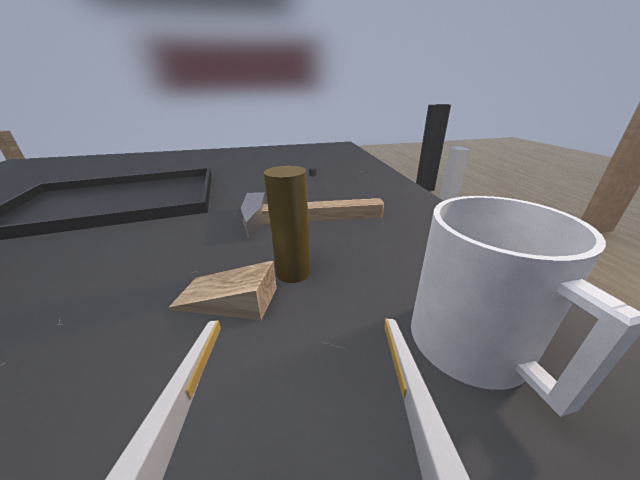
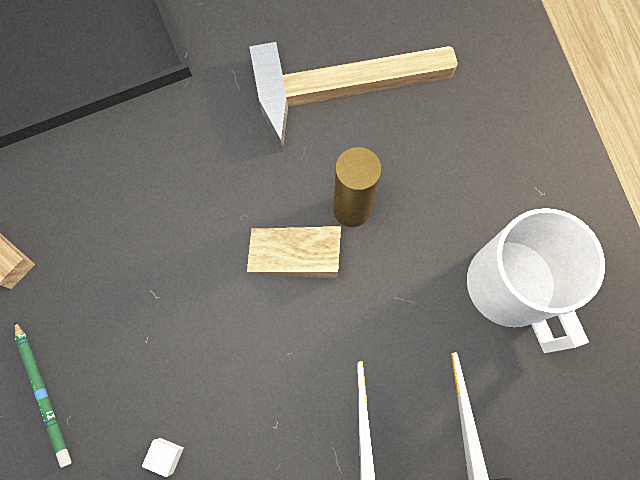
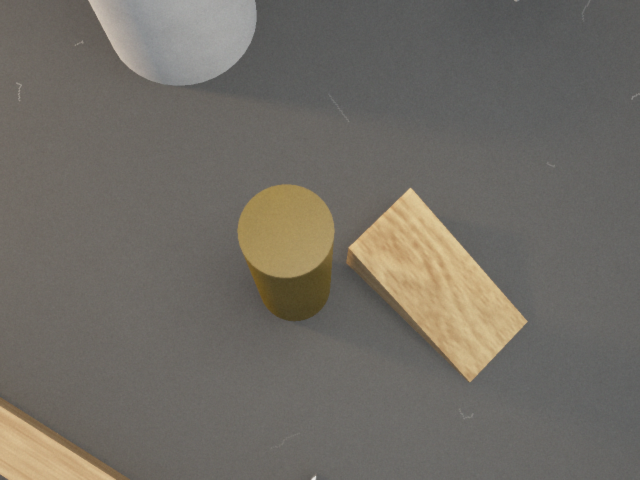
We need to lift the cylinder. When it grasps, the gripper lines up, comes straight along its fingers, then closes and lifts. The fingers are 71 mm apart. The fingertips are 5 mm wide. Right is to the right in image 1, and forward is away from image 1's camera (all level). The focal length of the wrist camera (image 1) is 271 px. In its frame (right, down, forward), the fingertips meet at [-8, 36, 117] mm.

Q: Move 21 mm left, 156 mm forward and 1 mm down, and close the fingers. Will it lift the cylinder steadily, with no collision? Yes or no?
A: Yes

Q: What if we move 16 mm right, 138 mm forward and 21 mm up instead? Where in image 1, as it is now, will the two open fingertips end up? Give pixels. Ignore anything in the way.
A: [287, 179] and [372, 177]

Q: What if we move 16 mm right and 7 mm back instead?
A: [253, 336] and [427, 334]

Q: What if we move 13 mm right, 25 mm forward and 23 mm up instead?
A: [254, 248] and [406, 246]

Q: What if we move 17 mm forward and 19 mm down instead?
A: [237, 326] and [374, 325]

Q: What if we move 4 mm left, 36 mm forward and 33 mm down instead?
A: [243, 318] and [360, 317]

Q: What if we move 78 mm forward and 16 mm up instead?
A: [253, 215] and [362, 213]

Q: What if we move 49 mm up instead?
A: [191, 222] and [398, 219]

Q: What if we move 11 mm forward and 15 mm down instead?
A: [233, 329] and [377, 328]
